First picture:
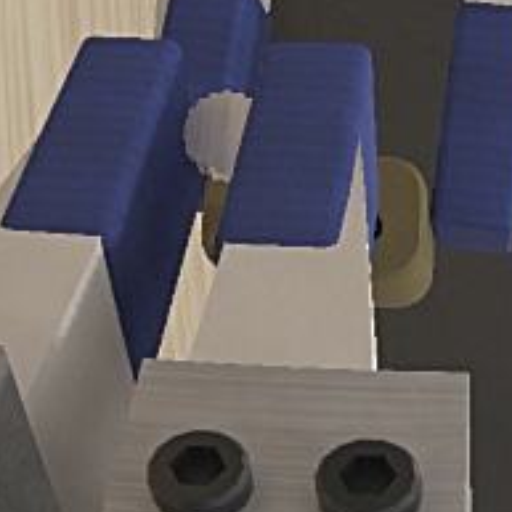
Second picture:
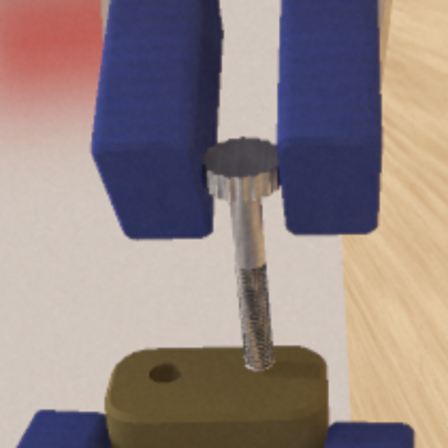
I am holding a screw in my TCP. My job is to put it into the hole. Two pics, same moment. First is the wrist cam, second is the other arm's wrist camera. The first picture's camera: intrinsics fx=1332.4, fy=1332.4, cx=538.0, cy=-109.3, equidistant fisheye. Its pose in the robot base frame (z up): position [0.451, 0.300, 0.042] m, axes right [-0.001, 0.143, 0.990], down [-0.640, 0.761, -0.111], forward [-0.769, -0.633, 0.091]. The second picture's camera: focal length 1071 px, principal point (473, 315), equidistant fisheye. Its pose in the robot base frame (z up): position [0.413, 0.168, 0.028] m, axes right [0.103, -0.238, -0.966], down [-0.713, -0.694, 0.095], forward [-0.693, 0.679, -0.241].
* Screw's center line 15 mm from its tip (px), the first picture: (241, 170)

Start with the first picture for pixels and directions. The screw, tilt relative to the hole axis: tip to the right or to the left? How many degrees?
0 degrees
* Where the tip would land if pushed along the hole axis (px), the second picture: (260, 367)
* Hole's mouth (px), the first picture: (365, 226)

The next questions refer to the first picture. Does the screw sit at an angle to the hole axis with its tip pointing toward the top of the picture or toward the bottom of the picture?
Down

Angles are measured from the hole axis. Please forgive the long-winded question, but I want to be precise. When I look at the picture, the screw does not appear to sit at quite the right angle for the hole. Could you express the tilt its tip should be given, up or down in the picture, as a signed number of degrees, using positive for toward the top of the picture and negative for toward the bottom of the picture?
+7°
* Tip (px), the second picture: (259, 362)
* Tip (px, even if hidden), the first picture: (266, 228)
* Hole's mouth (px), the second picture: (165, 373)
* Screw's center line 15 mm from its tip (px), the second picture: (248, 239)

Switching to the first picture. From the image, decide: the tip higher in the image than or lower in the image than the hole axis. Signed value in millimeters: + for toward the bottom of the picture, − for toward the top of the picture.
+0.7
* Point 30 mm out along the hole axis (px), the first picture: (330, 139)
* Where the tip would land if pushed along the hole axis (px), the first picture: (267, 229)
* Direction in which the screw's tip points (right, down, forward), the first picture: [-0.04, 0.56, 0.83]
